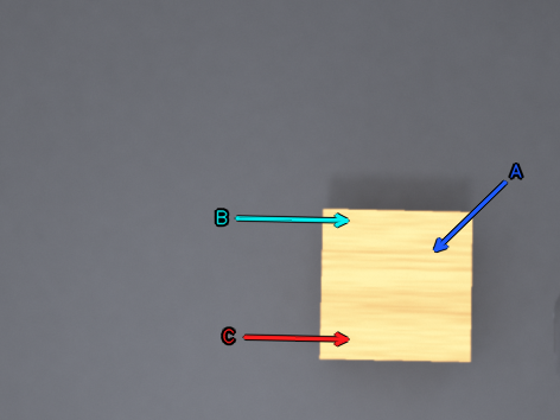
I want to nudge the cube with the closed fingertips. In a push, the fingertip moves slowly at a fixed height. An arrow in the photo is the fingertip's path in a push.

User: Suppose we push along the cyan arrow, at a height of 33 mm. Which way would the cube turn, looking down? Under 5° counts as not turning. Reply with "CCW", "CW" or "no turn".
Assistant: CW
